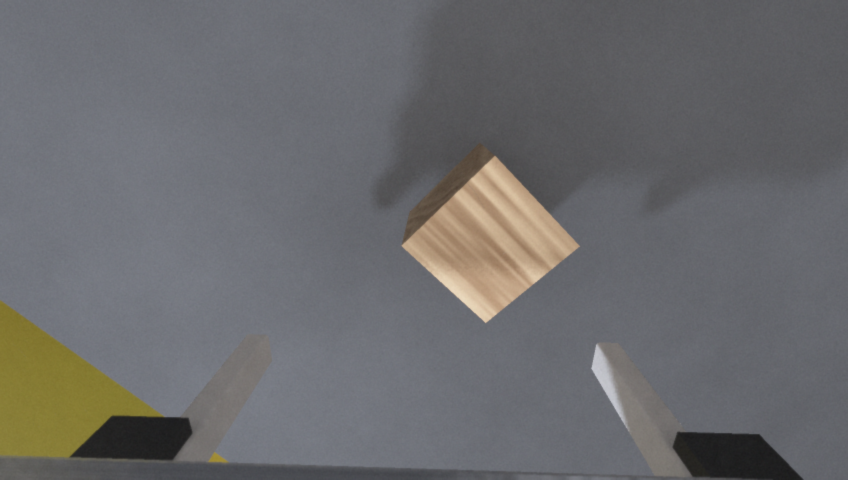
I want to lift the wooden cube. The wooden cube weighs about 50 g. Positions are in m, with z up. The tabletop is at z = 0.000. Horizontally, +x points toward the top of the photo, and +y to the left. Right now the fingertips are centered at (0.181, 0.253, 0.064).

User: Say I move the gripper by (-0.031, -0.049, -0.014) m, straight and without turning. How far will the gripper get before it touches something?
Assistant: All the way
